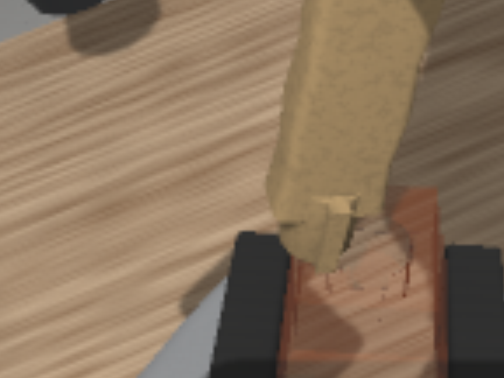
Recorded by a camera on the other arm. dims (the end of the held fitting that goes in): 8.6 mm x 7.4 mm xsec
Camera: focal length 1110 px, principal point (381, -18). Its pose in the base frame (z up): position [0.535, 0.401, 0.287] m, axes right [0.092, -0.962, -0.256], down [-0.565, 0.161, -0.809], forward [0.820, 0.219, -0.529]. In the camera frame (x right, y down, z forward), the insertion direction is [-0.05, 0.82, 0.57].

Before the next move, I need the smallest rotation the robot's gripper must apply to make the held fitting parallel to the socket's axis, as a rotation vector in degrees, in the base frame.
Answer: [-8, 2, 0]

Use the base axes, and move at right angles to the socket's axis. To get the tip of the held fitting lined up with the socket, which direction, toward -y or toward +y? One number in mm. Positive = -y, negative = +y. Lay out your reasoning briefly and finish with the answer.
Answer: Move to the right ≈ 5.6 mm, along [0.08, -0.95, -0.31]
Move away from the viewer ≈ 0.0 mm, along [1.00, 0.08, 0.03]
y: 5.6 × -0.95 + 0.0 × 0.08 = -5.3 mm
=> 5.3

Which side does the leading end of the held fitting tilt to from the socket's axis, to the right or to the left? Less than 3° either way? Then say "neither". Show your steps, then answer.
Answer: Leading end at (314, 234)
20 mm back along its center line: (350, 88)
If it were straight, that would be at (319, 79)
The difference has a component of 31.7 px to the right
At about 11.28 px/mm, that's 31.7 / 11.28 = 2.8 mm
Its rear end leans asin(2.8 / 20) = 8° that way, so its leading end points to the left
=> left

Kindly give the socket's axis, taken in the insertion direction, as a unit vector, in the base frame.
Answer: [0.00, 0.31, -0.95]

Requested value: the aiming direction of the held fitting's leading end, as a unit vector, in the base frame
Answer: [0.03, 0.44, -0.90]

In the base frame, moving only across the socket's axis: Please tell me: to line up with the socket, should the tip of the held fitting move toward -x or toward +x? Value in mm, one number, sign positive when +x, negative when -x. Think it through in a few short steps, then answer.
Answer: Move to the right ≈ 5.6 mm, along [0.08, -0.95, -0.31]
Move away from the viewer ≈ 0.0 mm, along [1.00, 0.08, 0.03]
x: 5.6 × 0.08 + 0.0 × 1.0 = 0.4 mm
=> 0.4

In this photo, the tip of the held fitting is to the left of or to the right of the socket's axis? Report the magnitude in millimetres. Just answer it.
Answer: left, 5.6 mm

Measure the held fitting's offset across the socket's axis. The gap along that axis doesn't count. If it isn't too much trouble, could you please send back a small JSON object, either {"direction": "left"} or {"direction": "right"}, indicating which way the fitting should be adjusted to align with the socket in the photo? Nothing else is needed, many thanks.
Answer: {"direction": "right"}

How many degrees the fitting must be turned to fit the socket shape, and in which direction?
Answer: 17° clockwise
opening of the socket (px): (370, 242)
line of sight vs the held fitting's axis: 40°

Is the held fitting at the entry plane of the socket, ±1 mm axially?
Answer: yes
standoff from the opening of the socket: 0.7 mm
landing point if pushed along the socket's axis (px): (314, 239)
